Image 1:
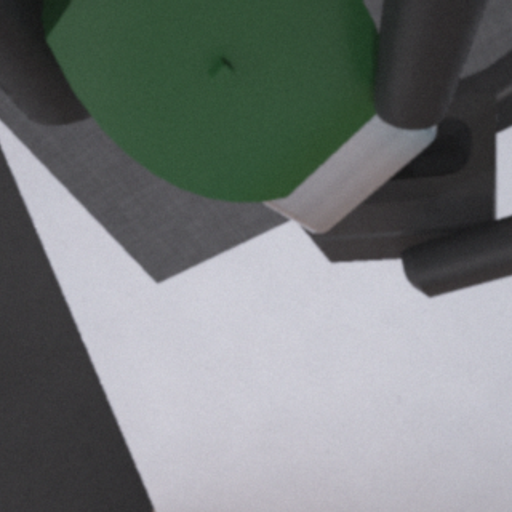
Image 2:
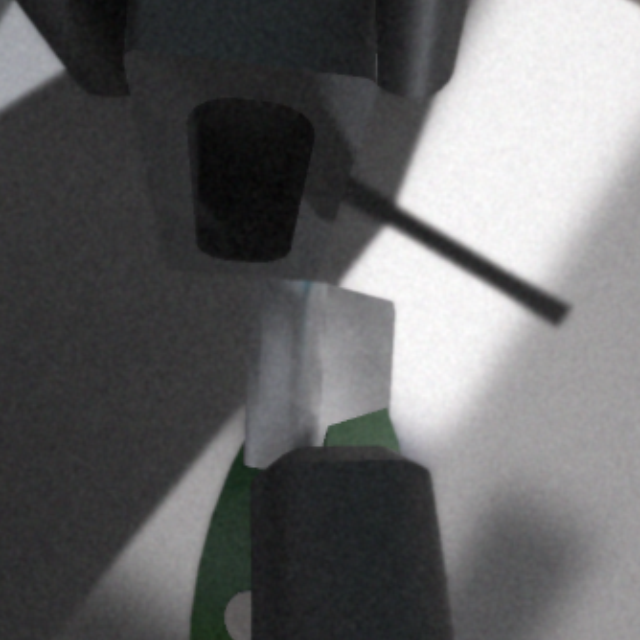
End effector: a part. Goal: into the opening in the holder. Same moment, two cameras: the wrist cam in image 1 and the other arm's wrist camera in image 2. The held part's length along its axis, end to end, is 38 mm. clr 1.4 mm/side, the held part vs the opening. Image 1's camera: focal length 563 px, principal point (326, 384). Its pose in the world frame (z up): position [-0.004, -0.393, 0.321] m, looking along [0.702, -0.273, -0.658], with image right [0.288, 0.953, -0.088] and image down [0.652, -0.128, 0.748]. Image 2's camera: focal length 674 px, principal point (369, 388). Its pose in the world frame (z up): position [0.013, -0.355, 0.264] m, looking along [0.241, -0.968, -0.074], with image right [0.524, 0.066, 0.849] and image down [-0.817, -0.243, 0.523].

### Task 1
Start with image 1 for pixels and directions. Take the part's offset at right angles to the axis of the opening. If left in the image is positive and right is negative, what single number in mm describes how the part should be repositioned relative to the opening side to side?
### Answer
-3.0 mm

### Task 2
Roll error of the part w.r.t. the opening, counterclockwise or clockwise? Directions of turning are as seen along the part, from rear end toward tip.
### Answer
Counterclockwise

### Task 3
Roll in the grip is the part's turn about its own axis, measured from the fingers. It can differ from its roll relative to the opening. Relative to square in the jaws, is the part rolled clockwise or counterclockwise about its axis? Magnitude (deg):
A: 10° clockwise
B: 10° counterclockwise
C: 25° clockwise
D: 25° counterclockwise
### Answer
D
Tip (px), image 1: (368, 174)
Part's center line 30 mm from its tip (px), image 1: (182, 18)
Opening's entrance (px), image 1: (385, 153)

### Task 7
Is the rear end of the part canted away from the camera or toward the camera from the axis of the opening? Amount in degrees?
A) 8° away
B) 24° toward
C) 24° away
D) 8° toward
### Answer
A

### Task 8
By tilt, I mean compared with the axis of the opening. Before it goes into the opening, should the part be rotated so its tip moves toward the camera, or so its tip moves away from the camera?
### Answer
It should be rotated so its tip moves away from the camera.

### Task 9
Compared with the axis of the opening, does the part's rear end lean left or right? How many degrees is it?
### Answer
Left, 17°
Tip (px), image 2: (335, 292)
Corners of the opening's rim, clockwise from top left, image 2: (183, 91), (321, 107), (287, 264), (197, 258)
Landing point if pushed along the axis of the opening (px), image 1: (380, 200)
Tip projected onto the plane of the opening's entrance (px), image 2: (334, 208)

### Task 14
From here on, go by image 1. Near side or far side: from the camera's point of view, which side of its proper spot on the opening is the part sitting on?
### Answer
Near side

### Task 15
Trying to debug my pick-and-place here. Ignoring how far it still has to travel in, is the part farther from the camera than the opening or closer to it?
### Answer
Closer
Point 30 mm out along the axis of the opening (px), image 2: (237, 602)
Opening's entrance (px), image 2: (247, 198)

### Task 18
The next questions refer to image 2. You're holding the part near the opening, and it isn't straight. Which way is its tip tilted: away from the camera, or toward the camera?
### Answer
toward
